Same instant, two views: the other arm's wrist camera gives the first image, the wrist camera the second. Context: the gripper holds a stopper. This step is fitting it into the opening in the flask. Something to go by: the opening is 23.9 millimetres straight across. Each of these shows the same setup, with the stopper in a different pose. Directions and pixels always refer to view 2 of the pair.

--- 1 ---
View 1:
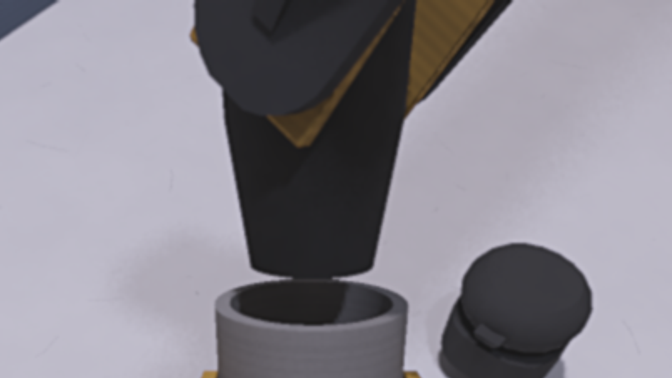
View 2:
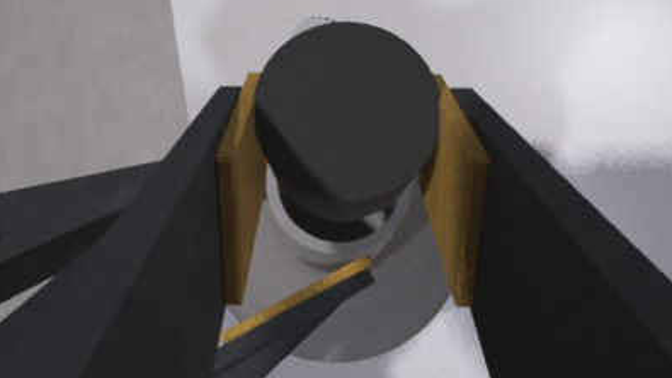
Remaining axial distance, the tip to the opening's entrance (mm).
5.3 mm

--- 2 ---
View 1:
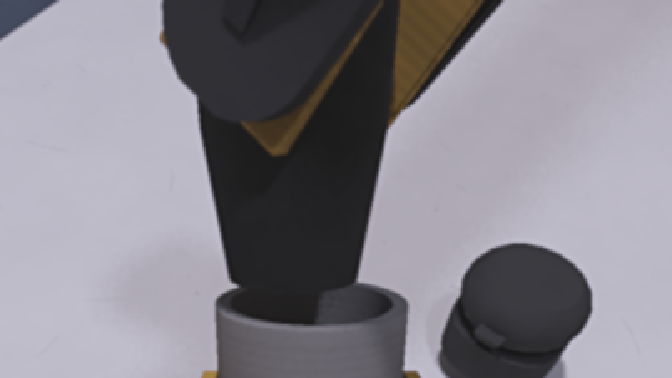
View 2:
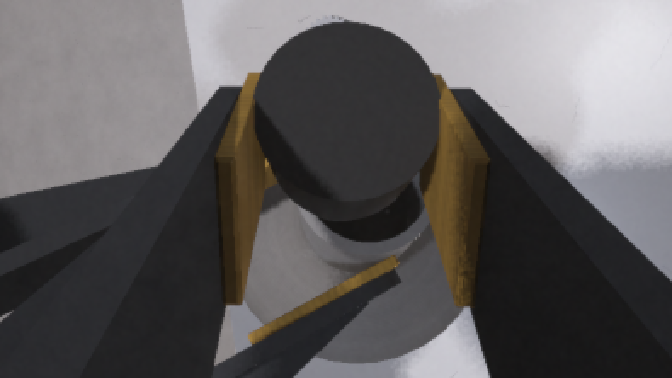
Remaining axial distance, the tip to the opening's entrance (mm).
4.7 mm

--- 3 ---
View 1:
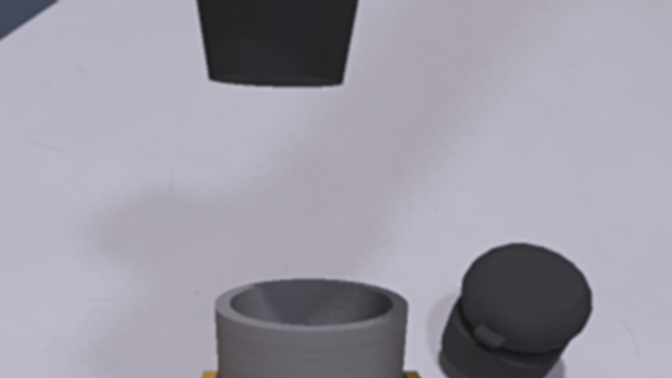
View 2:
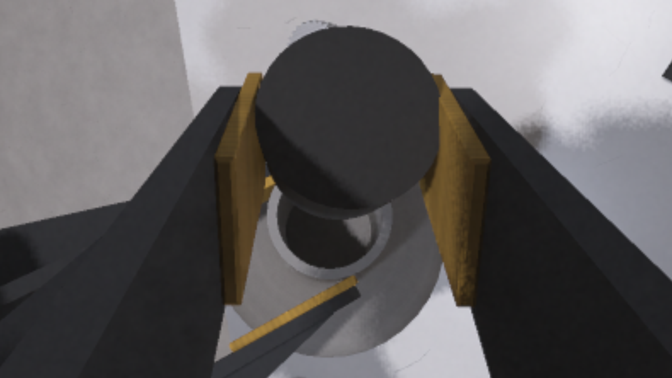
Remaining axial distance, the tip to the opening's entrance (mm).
28.5 mm

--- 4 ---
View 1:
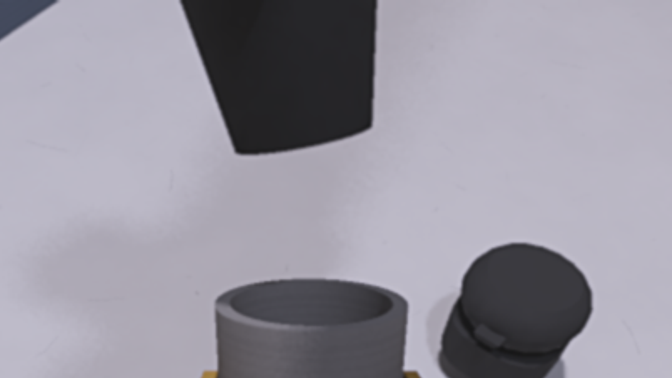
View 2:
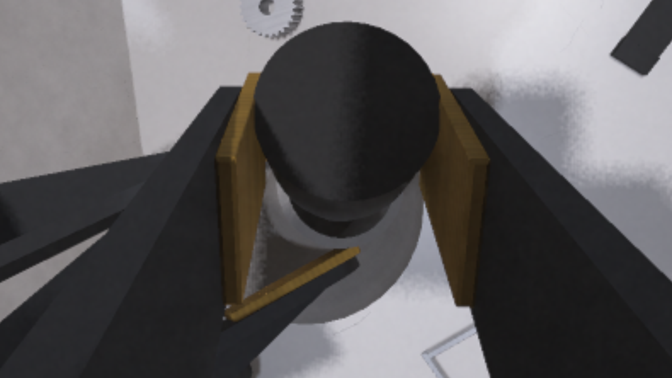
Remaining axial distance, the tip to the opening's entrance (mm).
22.0 mm

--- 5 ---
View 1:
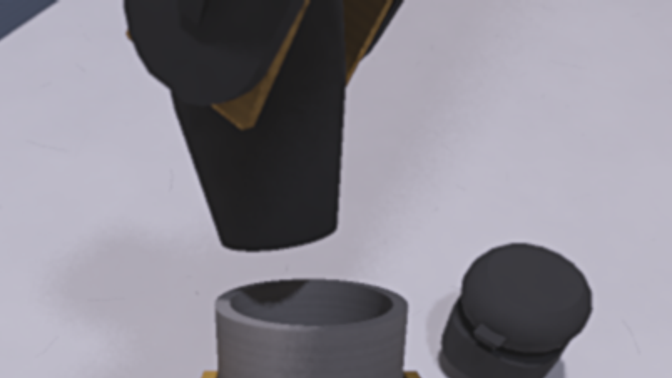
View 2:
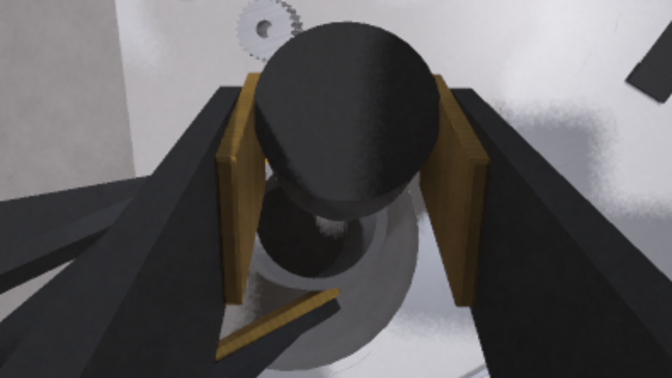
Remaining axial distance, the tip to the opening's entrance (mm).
8.6 mm

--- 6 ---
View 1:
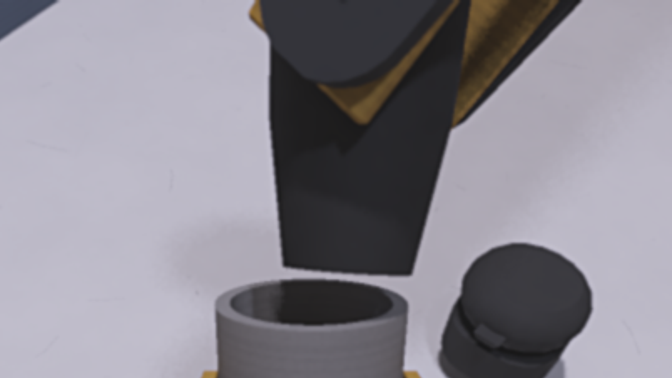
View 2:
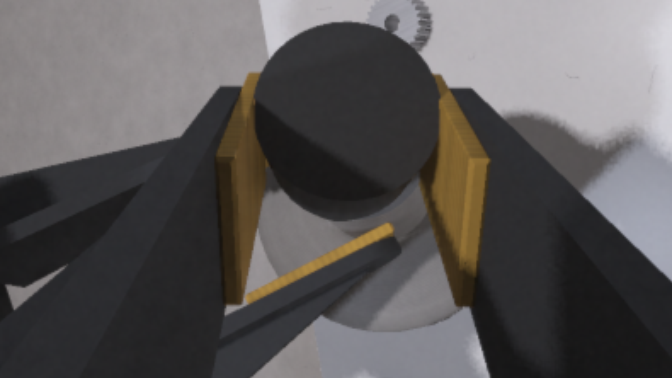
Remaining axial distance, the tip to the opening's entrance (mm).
5.5 mm
